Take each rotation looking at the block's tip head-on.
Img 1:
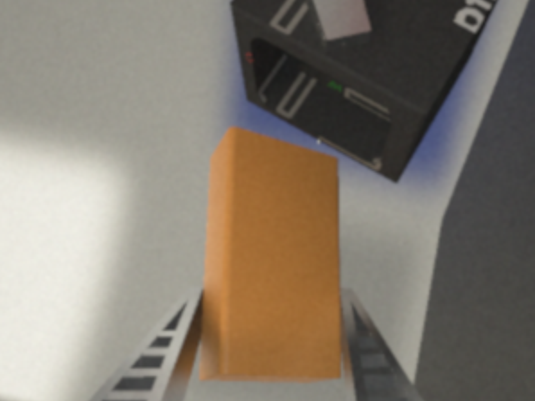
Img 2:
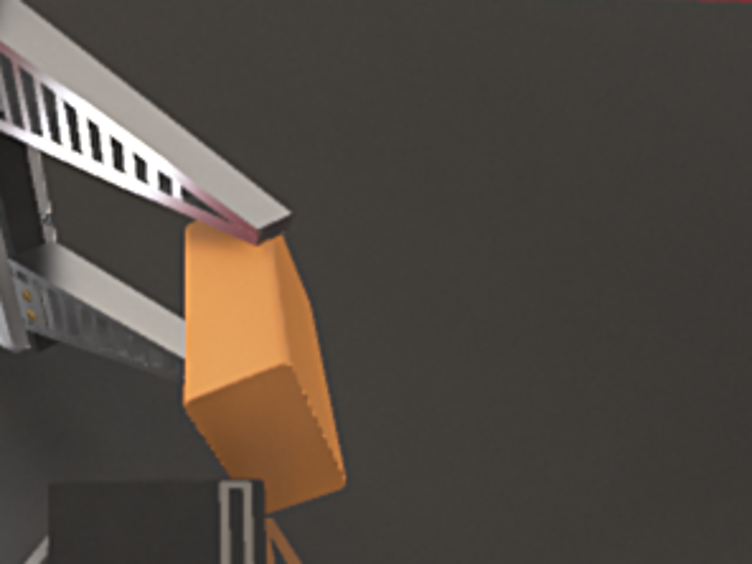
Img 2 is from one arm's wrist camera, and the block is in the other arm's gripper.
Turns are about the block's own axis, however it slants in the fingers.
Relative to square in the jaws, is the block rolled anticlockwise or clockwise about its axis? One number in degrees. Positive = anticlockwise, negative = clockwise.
26
